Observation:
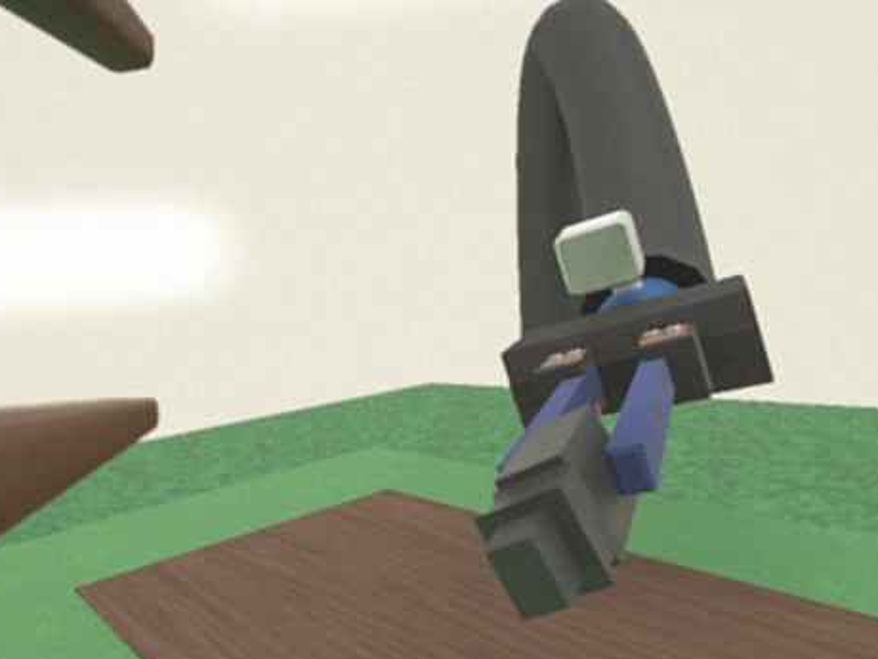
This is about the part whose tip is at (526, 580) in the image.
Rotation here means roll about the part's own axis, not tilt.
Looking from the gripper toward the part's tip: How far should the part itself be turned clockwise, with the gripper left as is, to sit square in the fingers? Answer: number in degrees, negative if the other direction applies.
-13

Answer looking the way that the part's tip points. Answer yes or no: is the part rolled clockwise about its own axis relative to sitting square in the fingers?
yes
